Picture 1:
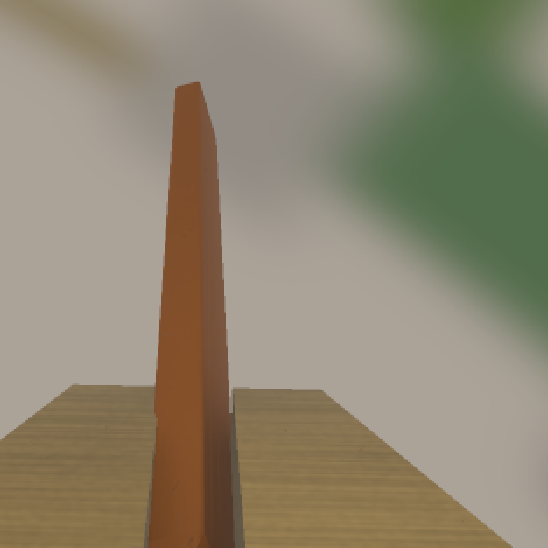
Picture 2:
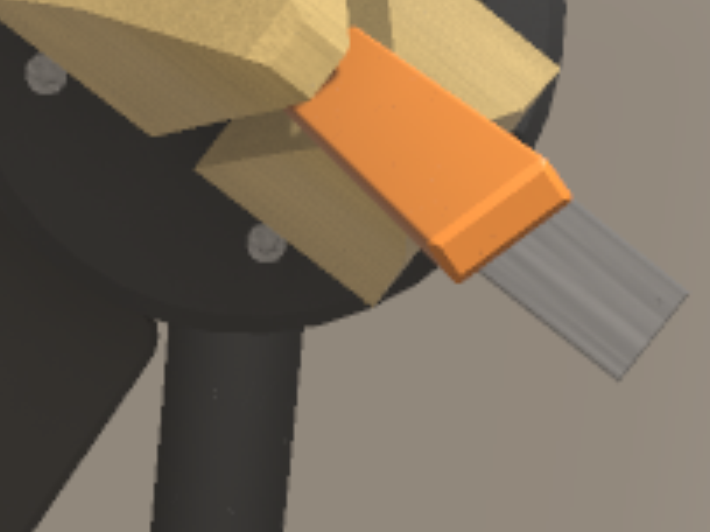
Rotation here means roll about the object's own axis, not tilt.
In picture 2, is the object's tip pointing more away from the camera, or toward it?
toward
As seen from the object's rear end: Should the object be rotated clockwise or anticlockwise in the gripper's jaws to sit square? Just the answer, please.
clockwise
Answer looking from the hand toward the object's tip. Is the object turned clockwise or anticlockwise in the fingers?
anticlockwise
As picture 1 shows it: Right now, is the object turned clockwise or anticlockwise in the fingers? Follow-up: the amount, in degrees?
anticlockwise, 16 degrees
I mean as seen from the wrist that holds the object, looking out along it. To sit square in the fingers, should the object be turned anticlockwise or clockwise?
clockwise
